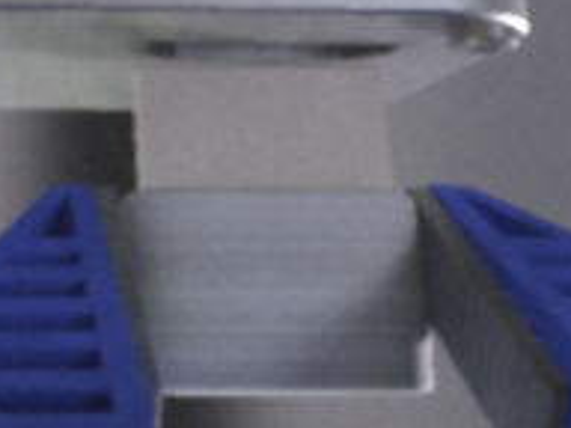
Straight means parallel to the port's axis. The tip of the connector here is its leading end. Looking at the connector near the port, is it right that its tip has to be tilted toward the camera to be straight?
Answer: Yes
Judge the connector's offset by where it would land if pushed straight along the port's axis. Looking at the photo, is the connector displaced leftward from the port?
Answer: Yes
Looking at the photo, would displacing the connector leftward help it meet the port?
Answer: No
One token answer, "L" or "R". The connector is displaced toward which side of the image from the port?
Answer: L
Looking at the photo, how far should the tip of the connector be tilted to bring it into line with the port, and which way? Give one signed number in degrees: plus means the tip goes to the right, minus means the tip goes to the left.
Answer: 2°
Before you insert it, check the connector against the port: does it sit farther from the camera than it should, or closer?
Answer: Farther
